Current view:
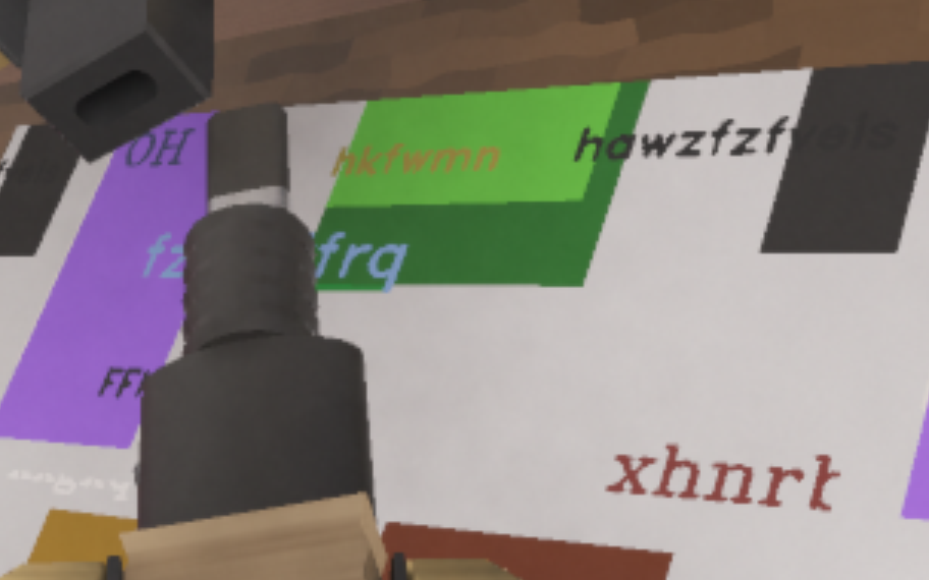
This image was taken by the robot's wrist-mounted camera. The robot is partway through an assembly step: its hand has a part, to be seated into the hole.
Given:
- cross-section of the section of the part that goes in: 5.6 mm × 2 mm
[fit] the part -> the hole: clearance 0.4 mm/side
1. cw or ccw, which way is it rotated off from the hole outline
cw
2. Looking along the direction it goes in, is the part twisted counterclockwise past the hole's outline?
No.
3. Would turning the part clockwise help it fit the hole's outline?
No.
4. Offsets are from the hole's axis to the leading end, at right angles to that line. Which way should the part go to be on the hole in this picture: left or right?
left
